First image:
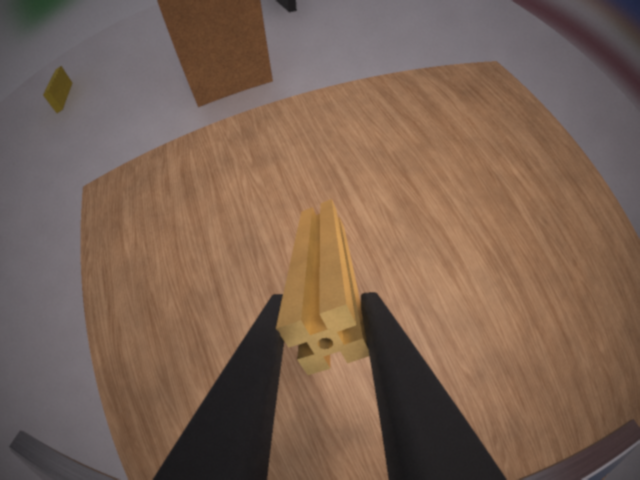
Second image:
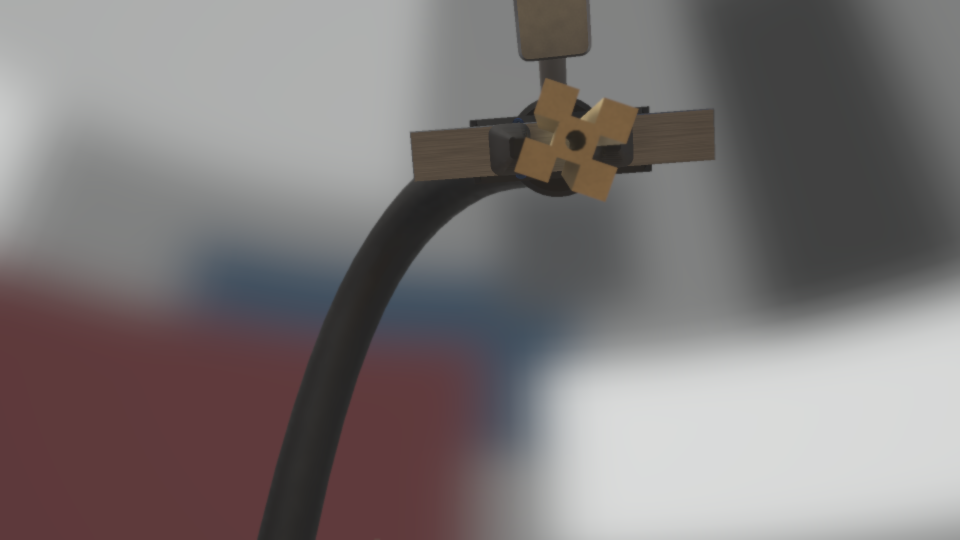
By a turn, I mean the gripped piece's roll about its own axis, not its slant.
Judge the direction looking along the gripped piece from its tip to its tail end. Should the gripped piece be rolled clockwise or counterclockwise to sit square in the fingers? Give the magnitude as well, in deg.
Counterclockwise, 22°
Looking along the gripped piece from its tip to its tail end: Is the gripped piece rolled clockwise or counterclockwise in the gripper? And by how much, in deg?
Clockwise, 22°
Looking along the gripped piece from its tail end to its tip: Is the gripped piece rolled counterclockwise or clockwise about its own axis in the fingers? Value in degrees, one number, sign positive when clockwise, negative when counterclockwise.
-22
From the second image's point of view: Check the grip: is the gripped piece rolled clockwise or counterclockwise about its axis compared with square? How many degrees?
Clockwise, 22°
